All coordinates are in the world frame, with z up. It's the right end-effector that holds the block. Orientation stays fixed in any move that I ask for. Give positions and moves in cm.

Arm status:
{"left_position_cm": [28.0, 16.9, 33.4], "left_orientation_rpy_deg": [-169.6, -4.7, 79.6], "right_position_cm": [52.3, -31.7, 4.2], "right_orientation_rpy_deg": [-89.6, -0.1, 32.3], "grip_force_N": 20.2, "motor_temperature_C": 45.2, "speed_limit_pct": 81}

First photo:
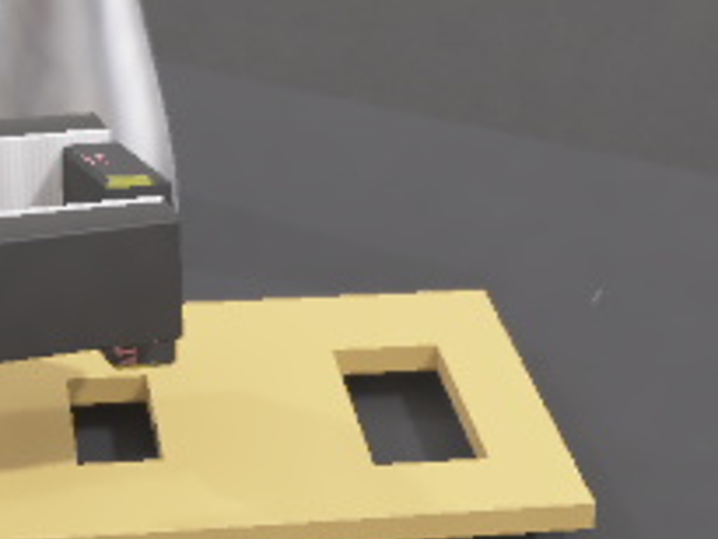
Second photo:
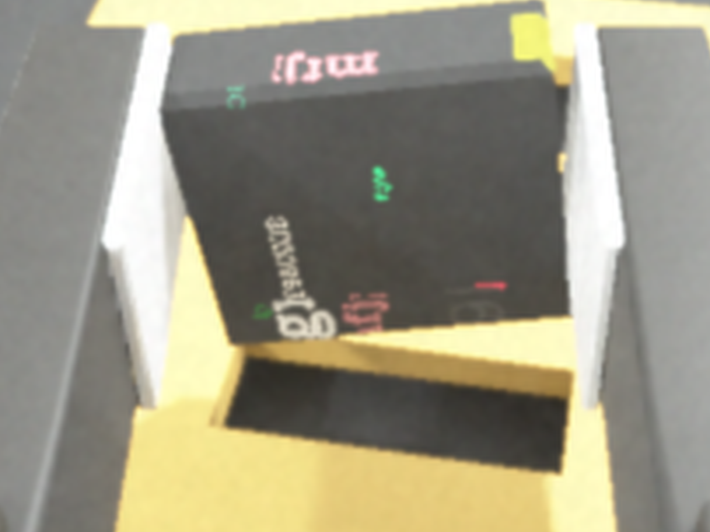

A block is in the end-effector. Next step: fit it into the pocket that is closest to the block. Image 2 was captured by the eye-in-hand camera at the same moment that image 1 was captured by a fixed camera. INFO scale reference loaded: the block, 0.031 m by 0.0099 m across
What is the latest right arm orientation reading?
[-89.6, -0.1, 32.3]
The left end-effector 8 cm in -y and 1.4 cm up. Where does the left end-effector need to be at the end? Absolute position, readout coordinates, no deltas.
[28.0, 8.9, 34.8]
